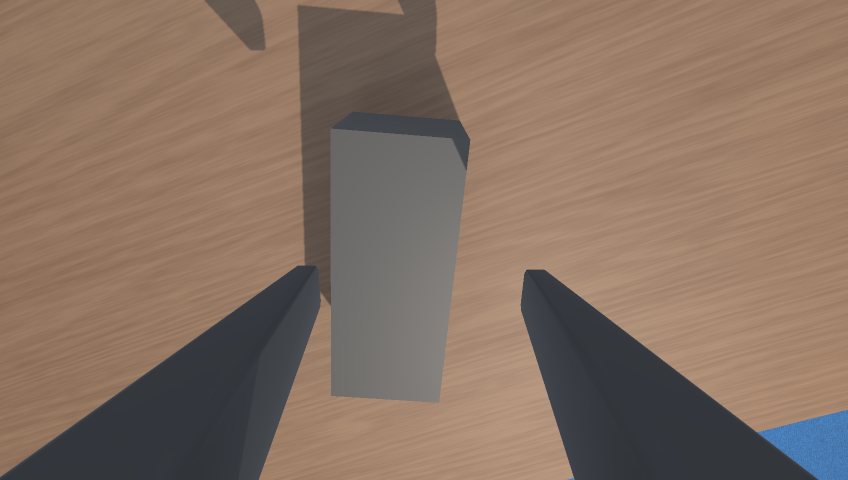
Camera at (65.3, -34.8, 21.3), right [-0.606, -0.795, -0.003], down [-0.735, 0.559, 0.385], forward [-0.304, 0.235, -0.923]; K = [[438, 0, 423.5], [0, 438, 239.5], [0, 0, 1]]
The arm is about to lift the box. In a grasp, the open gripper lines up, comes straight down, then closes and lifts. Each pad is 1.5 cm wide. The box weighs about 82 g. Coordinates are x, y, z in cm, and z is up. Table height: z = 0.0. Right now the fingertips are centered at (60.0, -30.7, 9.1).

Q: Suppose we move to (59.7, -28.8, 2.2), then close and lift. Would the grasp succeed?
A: Yes
